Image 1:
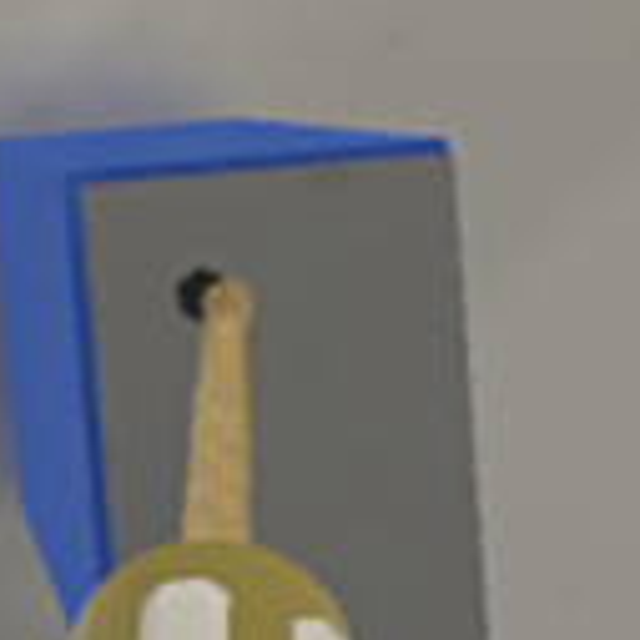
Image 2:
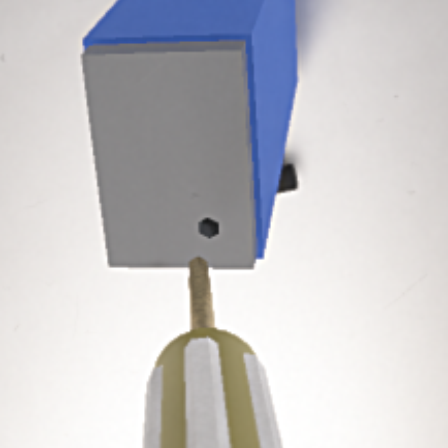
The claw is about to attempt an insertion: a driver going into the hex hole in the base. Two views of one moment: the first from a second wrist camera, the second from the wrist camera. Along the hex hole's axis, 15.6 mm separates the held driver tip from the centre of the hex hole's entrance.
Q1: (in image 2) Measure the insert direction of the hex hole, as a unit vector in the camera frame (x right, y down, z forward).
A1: [0.14, -0.50, 0.86]
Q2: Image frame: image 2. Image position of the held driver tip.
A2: (198, 266)
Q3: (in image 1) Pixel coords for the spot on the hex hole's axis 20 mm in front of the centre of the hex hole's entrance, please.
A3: (237, 316)
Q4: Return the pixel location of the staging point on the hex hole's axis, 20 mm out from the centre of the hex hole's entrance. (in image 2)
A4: (194, 272)
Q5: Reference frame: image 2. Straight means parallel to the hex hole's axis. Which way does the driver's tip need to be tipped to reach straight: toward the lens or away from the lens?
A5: Toward the lens, by 17°.
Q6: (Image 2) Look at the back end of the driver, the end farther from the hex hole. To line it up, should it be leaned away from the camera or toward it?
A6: Away
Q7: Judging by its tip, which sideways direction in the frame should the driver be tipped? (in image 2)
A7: Right
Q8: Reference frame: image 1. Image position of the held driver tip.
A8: (229, 300)
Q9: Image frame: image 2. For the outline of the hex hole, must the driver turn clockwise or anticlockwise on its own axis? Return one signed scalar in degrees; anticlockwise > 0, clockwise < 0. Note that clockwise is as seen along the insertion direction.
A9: 3
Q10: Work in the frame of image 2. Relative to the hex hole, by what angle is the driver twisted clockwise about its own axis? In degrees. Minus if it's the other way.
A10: 3
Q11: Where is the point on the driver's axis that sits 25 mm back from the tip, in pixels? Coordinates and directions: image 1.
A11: (223, 413)
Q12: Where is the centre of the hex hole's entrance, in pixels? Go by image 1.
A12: (202, 295)
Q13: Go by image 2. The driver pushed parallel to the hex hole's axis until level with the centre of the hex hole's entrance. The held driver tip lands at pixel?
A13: (208, 231)
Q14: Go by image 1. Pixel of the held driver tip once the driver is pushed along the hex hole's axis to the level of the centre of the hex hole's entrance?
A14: (202, 284)
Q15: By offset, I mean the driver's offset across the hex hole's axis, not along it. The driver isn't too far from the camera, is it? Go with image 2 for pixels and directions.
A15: Yes, it is.
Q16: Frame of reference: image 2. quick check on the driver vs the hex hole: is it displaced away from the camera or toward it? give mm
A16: away from the camera, 1.0 mm
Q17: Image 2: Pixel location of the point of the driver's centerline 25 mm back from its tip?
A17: (201, 301)
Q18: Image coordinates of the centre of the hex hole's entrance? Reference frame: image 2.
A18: (208, 227)
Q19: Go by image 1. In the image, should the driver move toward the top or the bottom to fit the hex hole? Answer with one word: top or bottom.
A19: bottom
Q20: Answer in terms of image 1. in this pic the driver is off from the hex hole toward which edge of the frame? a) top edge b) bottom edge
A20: a
